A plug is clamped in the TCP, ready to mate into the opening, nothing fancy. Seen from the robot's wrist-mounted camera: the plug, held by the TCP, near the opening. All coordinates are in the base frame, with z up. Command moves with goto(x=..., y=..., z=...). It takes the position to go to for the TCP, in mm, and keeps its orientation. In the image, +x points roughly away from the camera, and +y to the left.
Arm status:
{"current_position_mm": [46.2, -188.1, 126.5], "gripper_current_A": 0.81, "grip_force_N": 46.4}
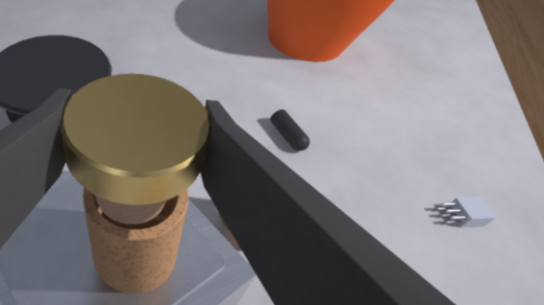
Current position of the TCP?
[46.2, -188.1, 126.5]
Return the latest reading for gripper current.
0.81 A
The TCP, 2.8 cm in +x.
goto(x=74.2, y=-188.1, z=126.5)
